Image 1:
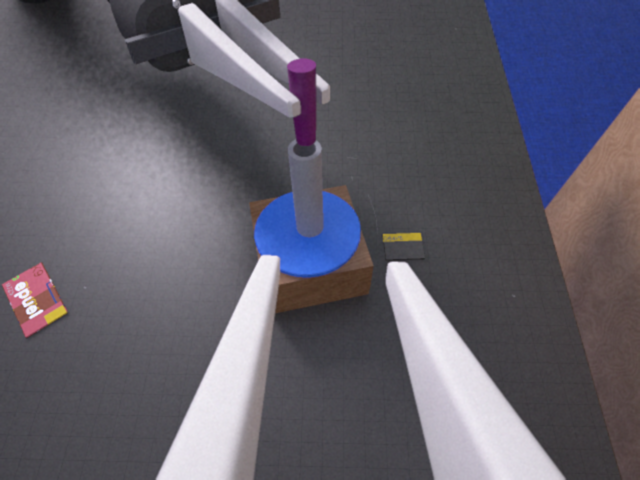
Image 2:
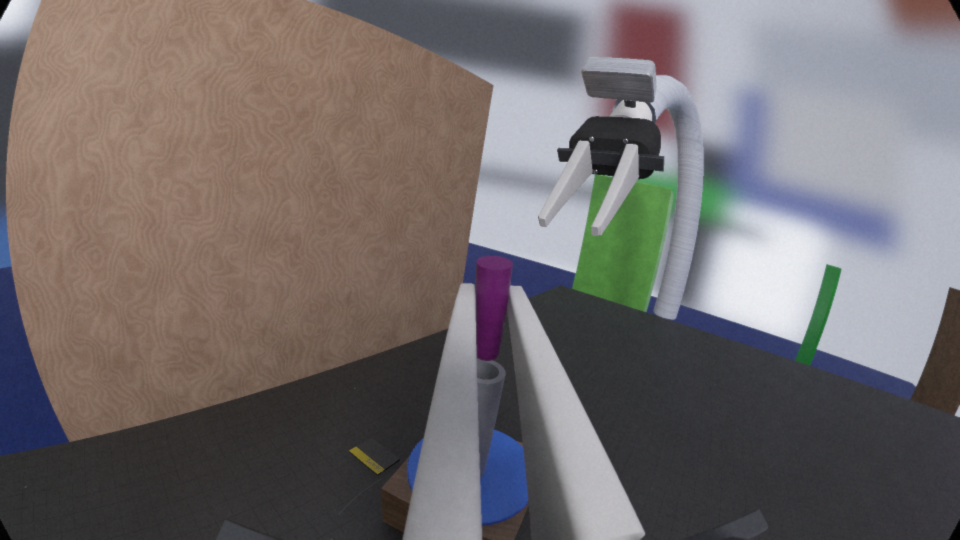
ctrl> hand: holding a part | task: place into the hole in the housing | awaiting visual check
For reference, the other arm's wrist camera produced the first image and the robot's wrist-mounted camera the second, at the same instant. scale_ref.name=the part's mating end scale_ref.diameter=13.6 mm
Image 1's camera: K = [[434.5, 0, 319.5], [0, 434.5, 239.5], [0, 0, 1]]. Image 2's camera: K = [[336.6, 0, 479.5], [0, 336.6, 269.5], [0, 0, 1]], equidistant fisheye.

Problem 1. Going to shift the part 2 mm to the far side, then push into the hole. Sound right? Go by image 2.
No. That move goes the wrong way. Swing the part's tail end 3° right and 5° to the far side, pivoting on its tip. Move the part 2 mm to the near side. Then slide it straight in.
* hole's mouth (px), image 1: (304, 148)
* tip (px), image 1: (306, 140)
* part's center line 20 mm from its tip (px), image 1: (304, 109)
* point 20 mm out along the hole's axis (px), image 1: (302, 121)
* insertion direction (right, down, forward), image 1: [0.02, 0.58, 0.82]
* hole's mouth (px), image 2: (484, 370)
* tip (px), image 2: (486, 353)
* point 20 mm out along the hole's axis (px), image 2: (490, 333)
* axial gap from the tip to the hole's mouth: 8 mm
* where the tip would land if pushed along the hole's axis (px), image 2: (484, 367)
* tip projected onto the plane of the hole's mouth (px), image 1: (306, 150)
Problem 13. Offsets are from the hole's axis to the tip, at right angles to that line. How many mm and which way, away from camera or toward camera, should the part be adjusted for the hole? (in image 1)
2 mm away from the camera.
